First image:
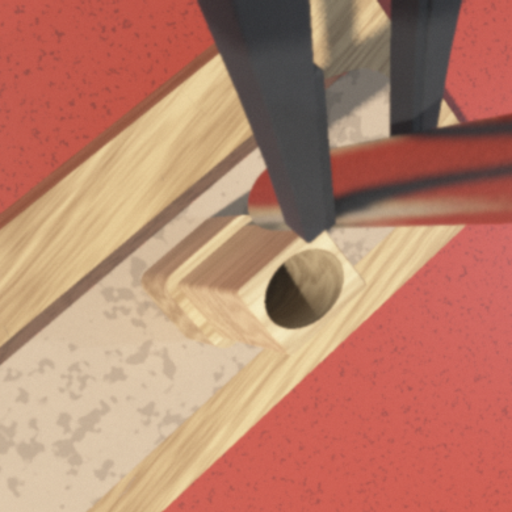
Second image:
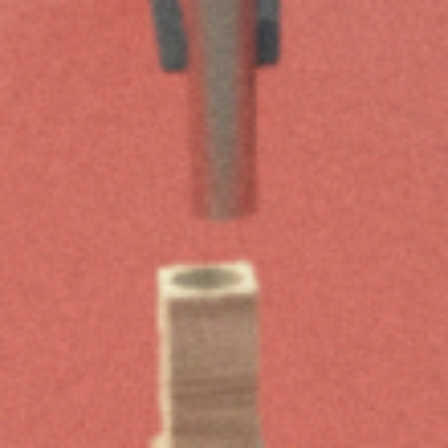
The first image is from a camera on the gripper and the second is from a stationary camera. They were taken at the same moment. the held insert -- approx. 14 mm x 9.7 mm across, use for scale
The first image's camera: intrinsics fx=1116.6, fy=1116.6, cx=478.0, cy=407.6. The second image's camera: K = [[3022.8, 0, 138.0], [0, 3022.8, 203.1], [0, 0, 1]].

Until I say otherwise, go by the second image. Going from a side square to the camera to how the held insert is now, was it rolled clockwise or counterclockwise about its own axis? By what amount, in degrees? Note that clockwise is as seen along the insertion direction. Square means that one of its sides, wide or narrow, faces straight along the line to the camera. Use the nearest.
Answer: Unclear from this view: probably between 7 degrees clockwise and 21 degrees counterclockwise. I'd look again from closer, or from another side.

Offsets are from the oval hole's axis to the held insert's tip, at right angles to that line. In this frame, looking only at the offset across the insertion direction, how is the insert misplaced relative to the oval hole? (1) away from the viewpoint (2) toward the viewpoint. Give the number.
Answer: 1
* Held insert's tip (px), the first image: (286, 192)
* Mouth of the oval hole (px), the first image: (304, 288)
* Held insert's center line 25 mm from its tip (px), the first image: (348, 185)
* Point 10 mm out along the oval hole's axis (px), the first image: (327, 291)
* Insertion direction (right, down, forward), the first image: [-0.49, -0.13, 0.86]
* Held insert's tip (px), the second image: (223, 212)
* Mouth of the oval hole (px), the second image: (207, 278)
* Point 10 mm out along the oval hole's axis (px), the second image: (207, 232)
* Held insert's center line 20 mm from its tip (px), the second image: (222, 119)
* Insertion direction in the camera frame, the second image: [0.03, 0.93, 0.37]
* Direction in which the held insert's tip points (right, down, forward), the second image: [0.03, 0.93, 0.37]
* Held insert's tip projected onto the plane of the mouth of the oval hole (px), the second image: (224, 247)
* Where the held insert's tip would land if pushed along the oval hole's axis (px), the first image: (269, 194)
